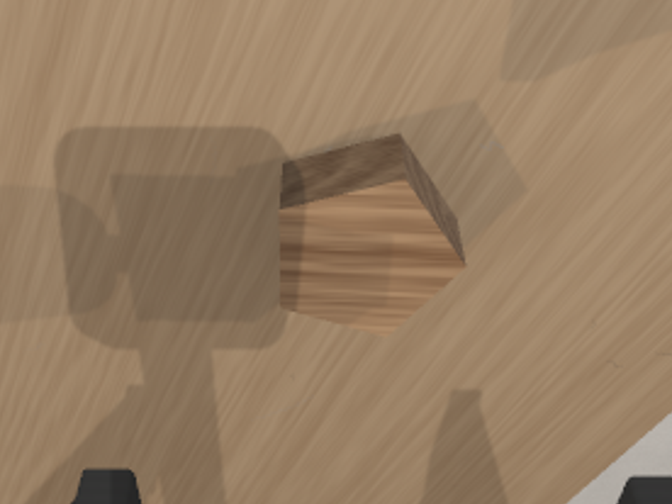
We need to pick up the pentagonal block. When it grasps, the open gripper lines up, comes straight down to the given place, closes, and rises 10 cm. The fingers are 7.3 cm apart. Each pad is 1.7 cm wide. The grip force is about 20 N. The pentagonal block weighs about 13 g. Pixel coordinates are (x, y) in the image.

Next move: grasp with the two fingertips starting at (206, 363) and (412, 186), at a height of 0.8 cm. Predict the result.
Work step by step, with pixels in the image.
Way in: a finger hits the pentagonal block at (389, 185).
Answer: A finger hits the pentagonal block on the way in.
